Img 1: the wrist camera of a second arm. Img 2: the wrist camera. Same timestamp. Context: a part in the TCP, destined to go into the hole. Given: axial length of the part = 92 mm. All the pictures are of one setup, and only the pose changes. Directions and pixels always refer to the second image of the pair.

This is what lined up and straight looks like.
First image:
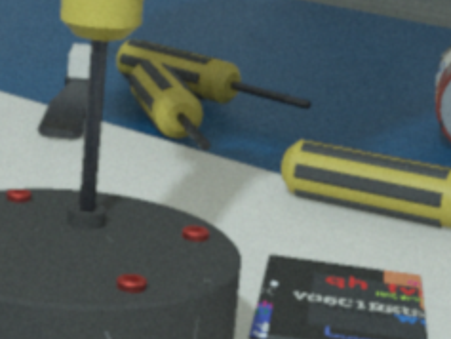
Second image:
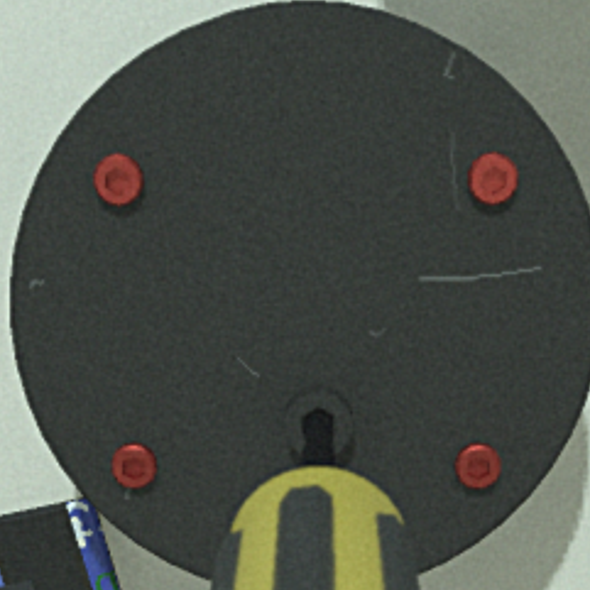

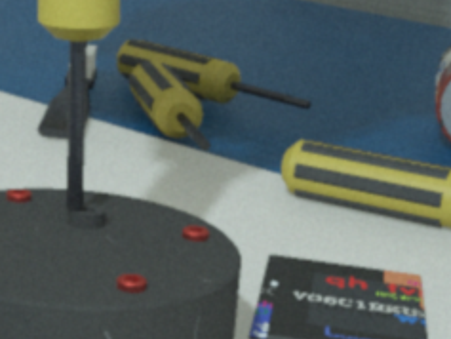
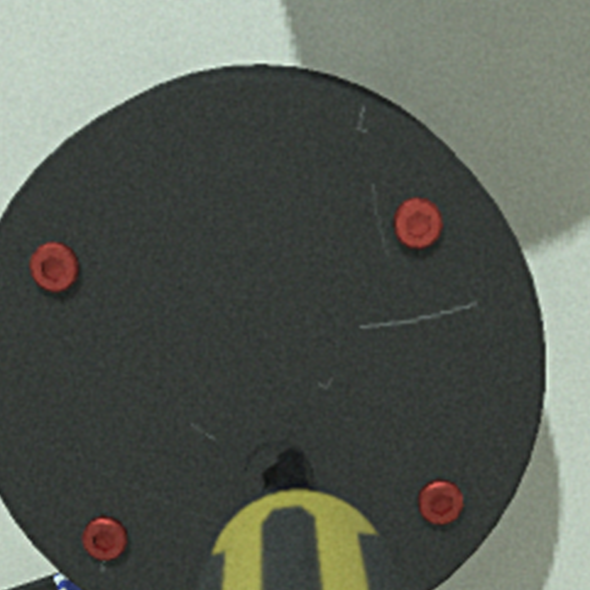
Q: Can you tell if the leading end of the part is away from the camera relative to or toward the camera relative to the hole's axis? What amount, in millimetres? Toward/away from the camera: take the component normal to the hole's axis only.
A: 2 mm toward
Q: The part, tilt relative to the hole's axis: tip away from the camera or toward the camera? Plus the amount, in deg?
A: 2° away
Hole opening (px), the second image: [277, 481]
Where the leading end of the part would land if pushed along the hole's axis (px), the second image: [291, 461]
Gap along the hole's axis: 0 mm

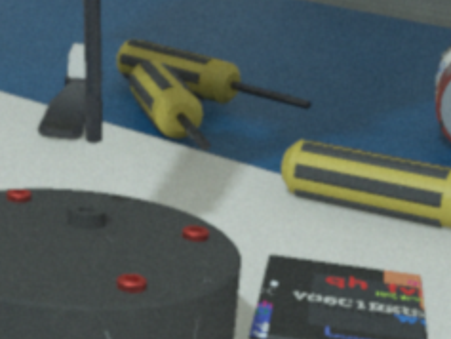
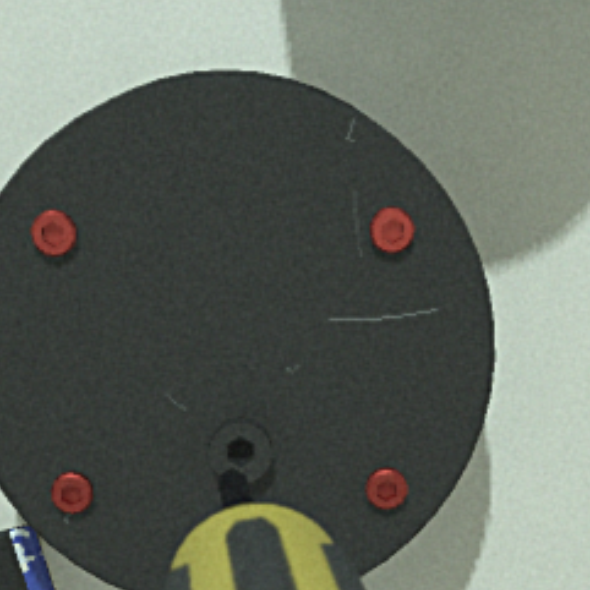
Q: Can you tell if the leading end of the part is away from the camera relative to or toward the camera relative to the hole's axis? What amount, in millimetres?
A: 1 mm toward
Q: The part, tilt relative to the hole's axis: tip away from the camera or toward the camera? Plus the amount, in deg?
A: 3° away
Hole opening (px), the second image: [240, 453]
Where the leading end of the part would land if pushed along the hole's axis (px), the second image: [233, 447]
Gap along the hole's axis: 14 mm

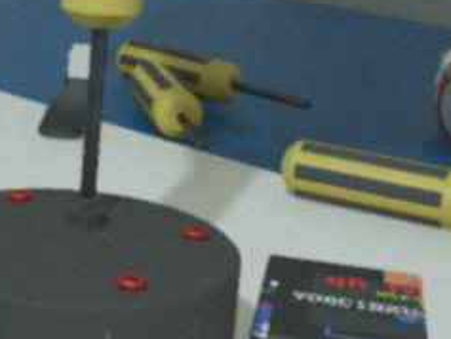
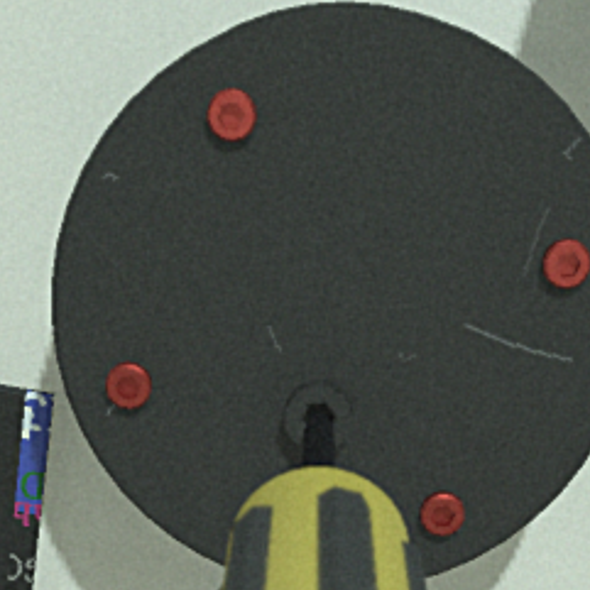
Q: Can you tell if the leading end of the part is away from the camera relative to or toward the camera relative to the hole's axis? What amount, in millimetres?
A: 0 mm
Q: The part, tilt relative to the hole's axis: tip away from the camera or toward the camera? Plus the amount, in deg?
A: 0°
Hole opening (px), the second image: [318, 419]
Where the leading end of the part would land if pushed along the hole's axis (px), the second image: [319, 419]
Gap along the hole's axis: 3 mm

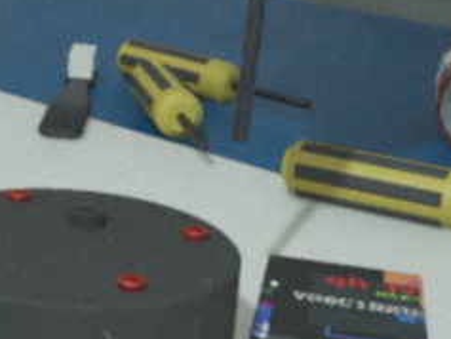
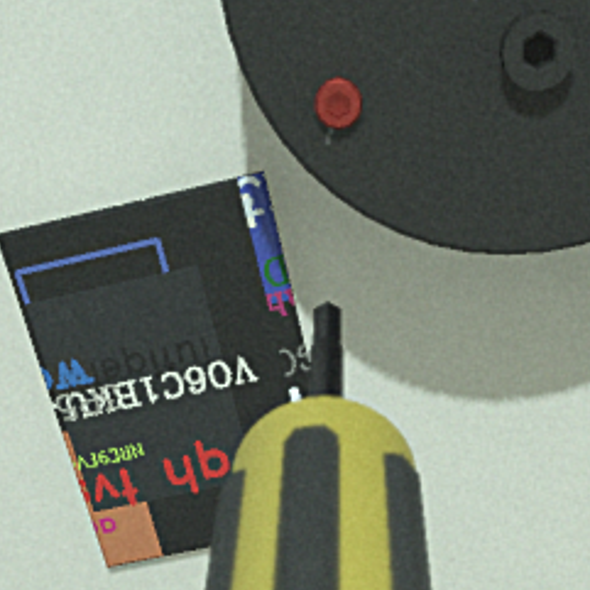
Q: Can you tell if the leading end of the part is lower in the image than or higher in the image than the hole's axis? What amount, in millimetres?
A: 25 mm lower
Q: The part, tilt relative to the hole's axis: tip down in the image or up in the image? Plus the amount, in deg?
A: 4° up
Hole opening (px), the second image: [539, 52]
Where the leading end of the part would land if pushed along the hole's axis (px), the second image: [327, 282]
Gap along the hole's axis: 13 mm
